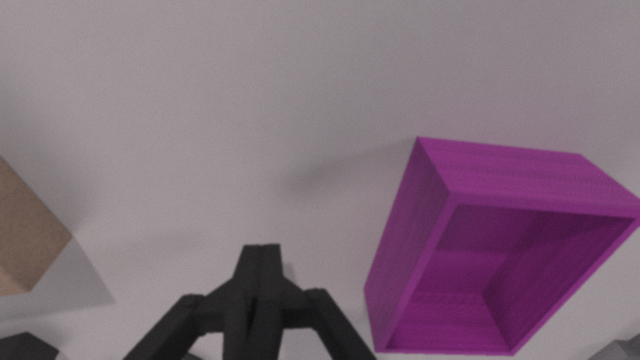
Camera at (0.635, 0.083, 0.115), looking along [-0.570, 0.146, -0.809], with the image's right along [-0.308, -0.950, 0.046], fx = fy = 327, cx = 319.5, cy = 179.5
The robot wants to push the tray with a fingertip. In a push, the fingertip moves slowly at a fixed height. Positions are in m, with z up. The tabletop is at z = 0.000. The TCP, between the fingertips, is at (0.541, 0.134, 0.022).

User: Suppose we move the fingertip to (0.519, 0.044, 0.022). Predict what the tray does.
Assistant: It slides, and turns clockwise by about 30° (seen from above).
